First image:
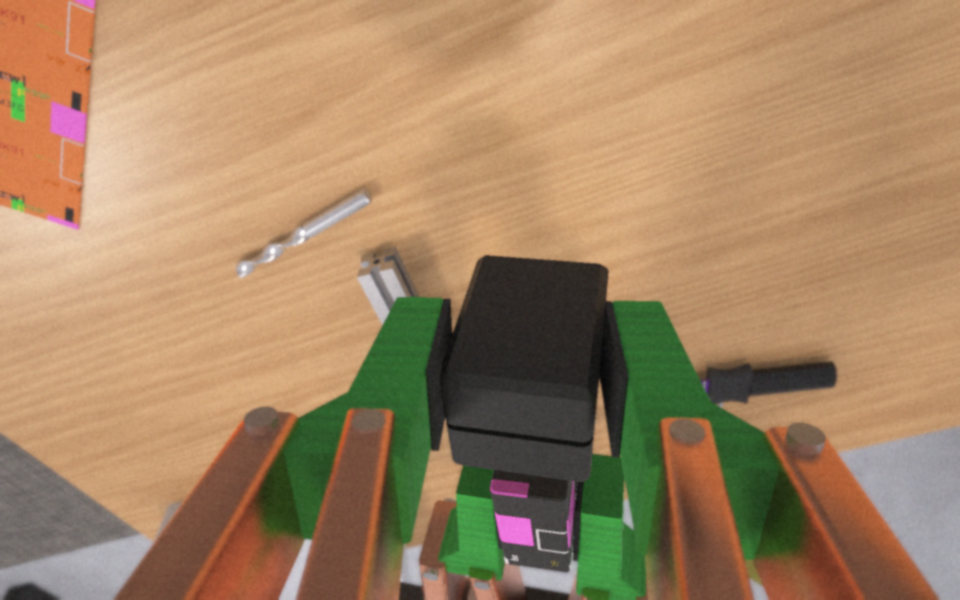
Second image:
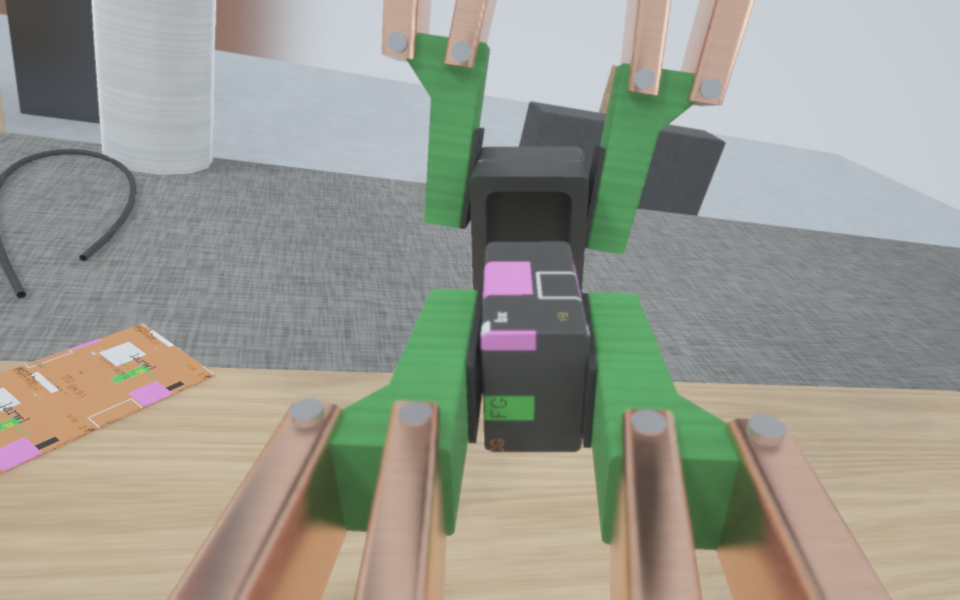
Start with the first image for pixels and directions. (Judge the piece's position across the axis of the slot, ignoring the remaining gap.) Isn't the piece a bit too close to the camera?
No

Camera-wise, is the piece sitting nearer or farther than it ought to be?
farther

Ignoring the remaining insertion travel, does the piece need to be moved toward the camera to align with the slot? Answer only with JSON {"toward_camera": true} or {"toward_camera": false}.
{"toward_camera": true}

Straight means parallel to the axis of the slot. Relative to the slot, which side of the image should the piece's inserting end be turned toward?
Right

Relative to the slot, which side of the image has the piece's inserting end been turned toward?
Left

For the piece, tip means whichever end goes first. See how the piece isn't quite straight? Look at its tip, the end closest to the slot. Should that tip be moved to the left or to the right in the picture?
Right
